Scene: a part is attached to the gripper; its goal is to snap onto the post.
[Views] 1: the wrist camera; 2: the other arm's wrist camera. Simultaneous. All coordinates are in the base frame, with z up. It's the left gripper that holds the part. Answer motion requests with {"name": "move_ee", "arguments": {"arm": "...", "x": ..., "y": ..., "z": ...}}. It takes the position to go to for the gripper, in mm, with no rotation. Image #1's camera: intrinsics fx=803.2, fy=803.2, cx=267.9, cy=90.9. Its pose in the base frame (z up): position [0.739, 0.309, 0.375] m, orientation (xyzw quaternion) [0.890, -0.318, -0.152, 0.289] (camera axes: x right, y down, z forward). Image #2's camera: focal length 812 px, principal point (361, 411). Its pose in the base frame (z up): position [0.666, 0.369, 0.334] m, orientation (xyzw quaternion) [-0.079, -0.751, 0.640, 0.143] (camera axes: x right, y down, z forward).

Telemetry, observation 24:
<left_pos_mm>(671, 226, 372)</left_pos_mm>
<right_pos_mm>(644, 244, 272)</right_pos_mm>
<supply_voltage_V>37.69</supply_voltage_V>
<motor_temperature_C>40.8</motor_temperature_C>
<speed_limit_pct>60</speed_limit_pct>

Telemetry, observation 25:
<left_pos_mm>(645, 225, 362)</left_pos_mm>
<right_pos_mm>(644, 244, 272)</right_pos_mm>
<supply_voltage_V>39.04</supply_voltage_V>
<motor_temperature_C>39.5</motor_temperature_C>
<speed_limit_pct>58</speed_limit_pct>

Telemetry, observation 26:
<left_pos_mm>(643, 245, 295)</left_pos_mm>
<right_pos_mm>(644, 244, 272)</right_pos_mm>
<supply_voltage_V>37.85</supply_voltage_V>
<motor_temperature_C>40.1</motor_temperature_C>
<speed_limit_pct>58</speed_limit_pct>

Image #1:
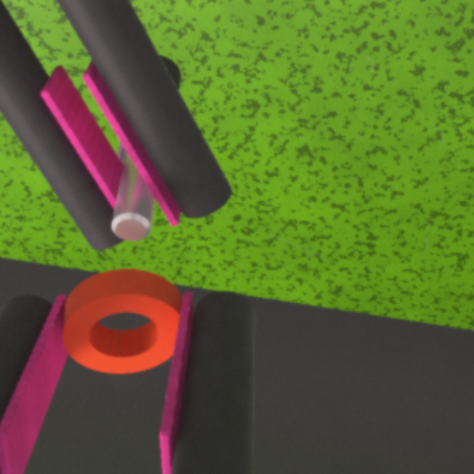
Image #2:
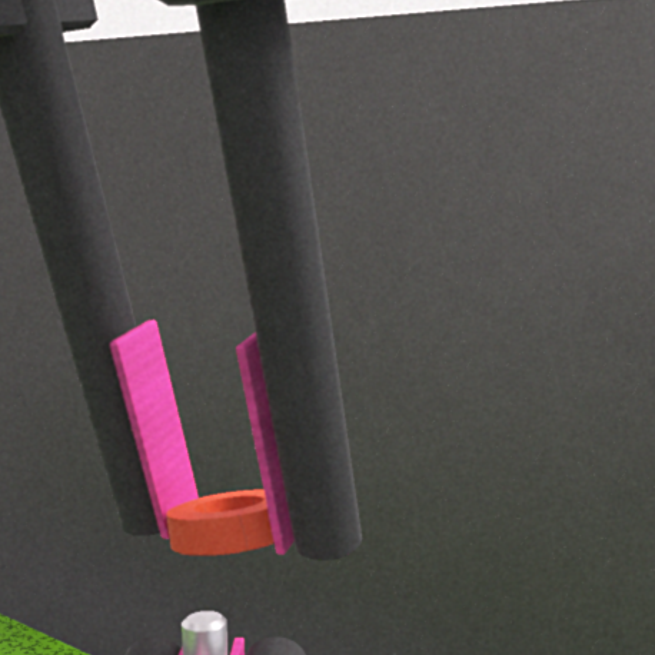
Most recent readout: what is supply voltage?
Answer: 37.85 V
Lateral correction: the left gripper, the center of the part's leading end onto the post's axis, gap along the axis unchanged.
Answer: {"name": "move_ee", "arguments": {"arm": "left", "x": 648, "y": 251, "z": 295}}
